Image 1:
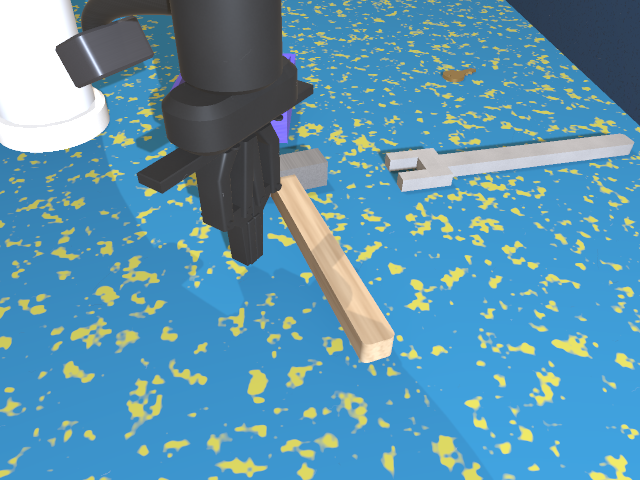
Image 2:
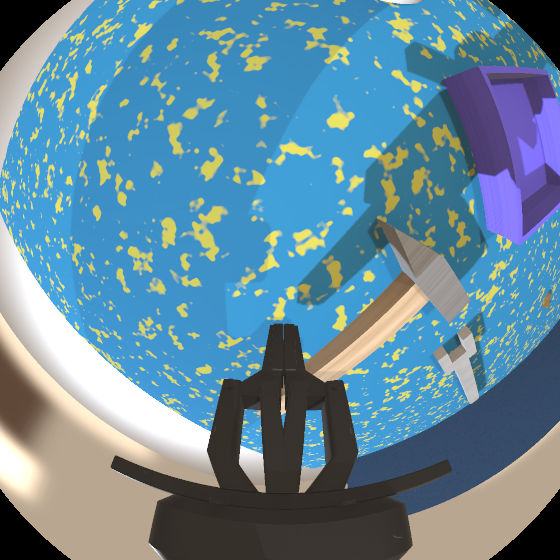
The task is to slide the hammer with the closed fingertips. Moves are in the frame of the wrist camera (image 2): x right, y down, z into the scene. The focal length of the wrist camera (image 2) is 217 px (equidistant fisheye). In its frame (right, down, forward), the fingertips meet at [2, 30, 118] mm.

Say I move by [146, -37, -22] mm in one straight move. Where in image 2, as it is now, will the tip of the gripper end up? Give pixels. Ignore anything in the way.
[496, 270]

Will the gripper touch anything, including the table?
Yes.

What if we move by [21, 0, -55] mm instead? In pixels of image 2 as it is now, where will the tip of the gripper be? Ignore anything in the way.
[351, 372]

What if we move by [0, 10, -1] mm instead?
[283, 350]

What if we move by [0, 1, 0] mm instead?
[283, 336]

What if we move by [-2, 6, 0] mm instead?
[280, 344]
